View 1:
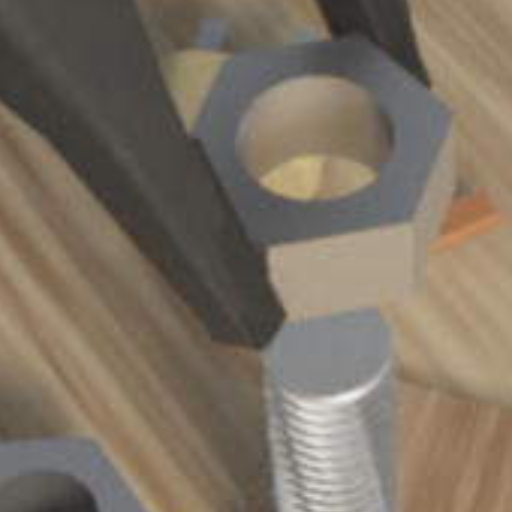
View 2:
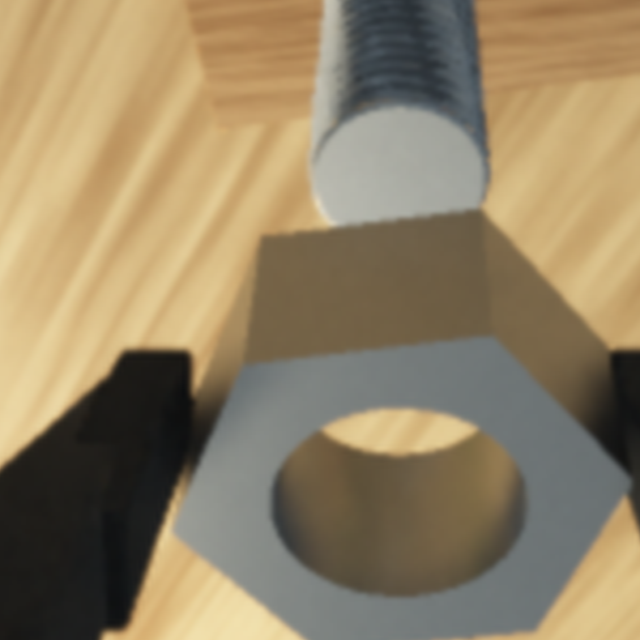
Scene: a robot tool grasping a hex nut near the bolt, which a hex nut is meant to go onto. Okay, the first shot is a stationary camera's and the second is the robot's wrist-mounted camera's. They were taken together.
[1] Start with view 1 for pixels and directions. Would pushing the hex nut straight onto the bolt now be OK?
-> Yes. It's lined up and straight, so guide it straight on.
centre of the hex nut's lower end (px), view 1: (320, 215)
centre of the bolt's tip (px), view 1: (326, 343)
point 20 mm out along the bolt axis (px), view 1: (322, 276)
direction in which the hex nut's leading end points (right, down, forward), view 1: [0.03, 0.67, 0.74]
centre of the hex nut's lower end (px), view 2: (399, 368)
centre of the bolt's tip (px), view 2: (399, 181)
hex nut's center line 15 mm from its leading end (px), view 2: (399, 467)
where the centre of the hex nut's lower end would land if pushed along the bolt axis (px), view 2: (399, 182)
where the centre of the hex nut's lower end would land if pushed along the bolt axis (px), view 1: (327, 343)
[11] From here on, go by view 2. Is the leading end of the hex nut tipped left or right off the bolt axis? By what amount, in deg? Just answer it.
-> 0 deg
